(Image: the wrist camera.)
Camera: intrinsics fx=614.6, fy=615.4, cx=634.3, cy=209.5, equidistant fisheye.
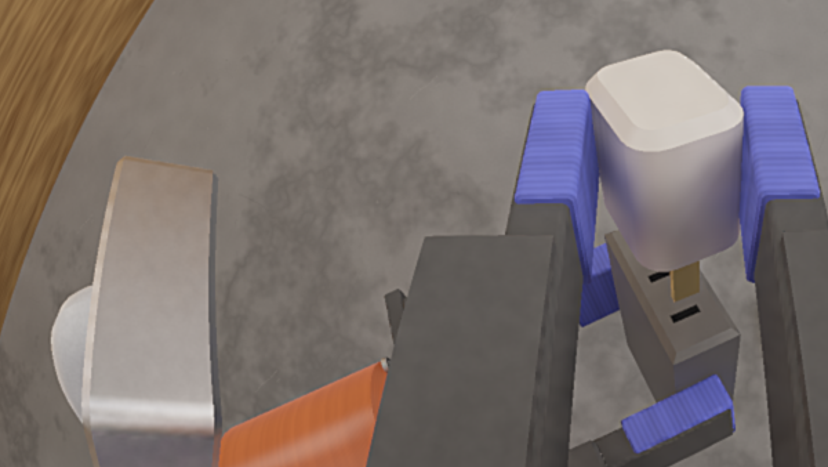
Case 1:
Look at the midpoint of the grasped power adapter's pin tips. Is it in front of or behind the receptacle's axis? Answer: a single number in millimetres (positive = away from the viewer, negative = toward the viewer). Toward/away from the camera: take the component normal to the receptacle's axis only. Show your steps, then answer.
Tip at (673, 277), receptacle at (673, 293)
Gap along the axis ≈ 6.9 mm
Pushed straight in, it lands at (674, 293)
Its miss has a component of 0.5 px away from the viewer
Scale that way ≈ 3.5 px/mm
Offset = 0.5 / 3.5 = 0.1 mm
Final answer: 0.1

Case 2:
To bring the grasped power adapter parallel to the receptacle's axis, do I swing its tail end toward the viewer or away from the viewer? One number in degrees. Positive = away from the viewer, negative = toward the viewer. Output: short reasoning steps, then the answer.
If it were straight, the grasped power adapter would be seen about 34° from end-on
It's seen about 41° from end-on
Its tail end leans 41 - 34 = 7° away from the viewer, so its tip points toward the viewer
Final answer: -7

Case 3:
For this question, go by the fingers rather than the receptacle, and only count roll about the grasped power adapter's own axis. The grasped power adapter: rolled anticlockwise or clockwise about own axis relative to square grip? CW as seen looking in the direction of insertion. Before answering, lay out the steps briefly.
Across its tip, its midline runs from (661, 281) to (686, 272)
Square in the fingers, that would run from (660, 277) to (687, 276)
So it's rolled about 25° anticlockwise
Final answer: Anticlockwise

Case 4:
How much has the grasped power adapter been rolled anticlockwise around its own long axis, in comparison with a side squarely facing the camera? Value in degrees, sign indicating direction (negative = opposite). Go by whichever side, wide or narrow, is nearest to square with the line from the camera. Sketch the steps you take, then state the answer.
Across its tip, its midline runs from (661, 281) to (686, 272)
Square to the camera, that would run from (660, 277) to (687, 276)
So it's rolled about 23° anticlockwise
Final answer: 23

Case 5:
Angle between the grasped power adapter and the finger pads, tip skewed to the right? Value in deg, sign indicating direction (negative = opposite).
2
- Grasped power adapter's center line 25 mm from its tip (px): (668, 196)
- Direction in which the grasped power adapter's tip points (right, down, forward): [0.09, 0.73, 0.68]
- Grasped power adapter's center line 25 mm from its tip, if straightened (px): (668, 206)
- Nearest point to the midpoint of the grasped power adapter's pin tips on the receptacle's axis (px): (672, 277)
